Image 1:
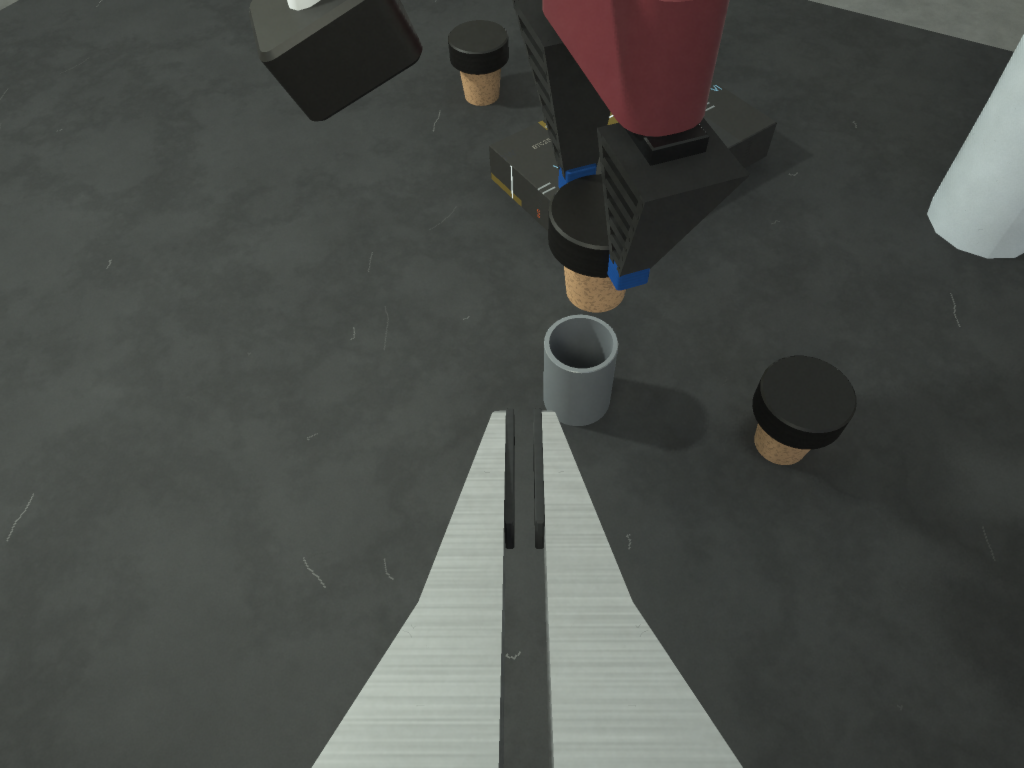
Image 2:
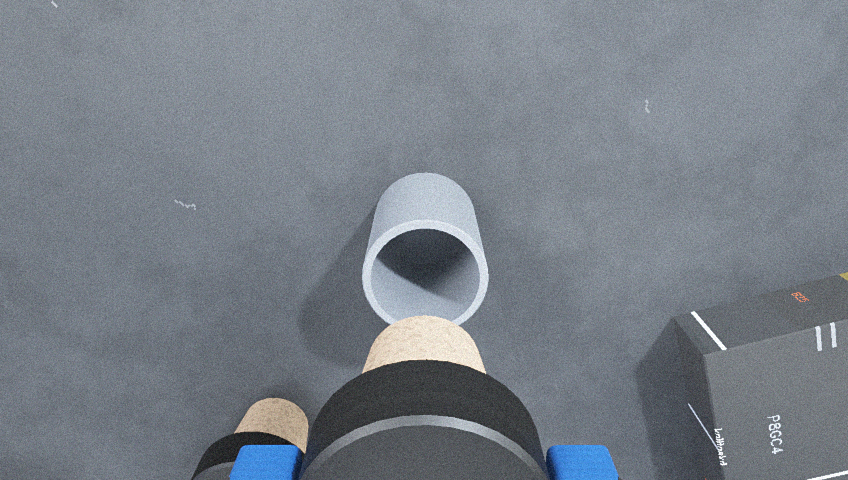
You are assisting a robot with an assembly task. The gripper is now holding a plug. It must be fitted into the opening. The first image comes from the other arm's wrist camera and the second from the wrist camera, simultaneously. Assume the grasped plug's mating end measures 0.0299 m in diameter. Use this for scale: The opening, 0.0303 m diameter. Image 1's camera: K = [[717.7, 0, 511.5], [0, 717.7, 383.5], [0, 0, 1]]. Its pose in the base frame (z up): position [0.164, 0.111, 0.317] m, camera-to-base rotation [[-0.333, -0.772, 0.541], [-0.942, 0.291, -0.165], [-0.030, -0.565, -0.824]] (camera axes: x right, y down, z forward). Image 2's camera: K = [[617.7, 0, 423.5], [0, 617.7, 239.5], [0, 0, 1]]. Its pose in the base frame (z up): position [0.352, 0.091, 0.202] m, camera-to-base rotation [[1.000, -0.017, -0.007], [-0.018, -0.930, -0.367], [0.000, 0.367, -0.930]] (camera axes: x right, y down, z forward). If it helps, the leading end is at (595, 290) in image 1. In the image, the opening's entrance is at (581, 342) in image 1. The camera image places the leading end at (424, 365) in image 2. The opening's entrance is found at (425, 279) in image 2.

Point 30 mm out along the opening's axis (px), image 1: (584, 300)
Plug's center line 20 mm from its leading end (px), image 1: (598, 257)
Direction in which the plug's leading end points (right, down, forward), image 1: [0.03, 0.57, 0.82]
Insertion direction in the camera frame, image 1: [0.03, 0.57, 0.82]
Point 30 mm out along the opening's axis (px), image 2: (425, 335)
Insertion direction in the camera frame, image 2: [0.00, -0.37, 0.93]
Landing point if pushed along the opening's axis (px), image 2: (424, 294)
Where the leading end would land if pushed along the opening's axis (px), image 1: (590, 340)
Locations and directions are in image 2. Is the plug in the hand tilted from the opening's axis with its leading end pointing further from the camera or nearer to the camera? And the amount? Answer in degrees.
0.2° nearer
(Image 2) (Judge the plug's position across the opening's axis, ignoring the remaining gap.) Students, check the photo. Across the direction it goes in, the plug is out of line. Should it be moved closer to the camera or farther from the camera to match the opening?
Closer
